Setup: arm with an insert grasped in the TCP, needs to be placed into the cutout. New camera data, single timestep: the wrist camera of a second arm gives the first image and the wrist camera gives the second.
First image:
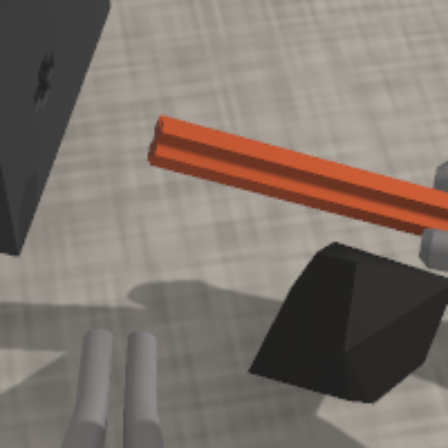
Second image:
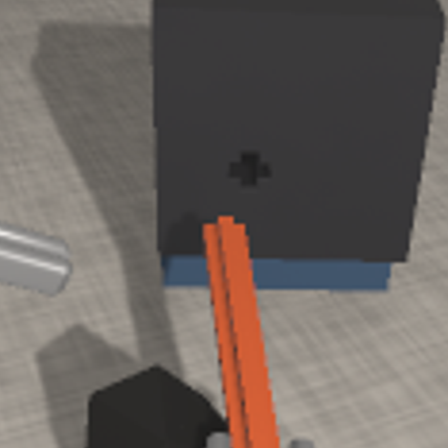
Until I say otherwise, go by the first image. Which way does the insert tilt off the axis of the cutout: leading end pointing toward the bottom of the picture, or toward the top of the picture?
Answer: up
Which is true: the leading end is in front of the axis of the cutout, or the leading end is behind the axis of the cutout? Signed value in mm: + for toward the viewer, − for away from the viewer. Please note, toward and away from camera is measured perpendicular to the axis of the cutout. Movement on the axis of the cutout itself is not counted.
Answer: 1.7
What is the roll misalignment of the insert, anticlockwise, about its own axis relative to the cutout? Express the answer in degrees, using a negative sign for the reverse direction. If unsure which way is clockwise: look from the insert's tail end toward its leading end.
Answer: -4
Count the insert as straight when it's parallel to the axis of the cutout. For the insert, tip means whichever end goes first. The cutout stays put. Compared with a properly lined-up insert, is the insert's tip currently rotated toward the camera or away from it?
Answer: The tip is rotated 18° toward the camera.
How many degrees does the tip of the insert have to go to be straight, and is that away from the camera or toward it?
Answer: 18°, away from the camera
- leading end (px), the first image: [155, 139]
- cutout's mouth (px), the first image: [44, 81]
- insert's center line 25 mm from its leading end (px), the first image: [281, 173]
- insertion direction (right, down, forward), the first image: [-0.97, -0.21, 0.13]
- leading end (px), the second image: [223, 229]
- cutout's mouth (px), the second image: [249, 171]
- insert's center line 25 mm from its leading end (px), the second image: [236, 317]
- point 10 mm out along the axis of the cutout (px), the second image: [249, 192]
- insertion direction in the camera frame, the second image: [-0.04, -0.61, 0.79]
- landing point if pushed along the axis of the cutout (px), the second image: [224, 178]
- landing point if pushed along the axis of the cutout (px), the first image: [35, 114]
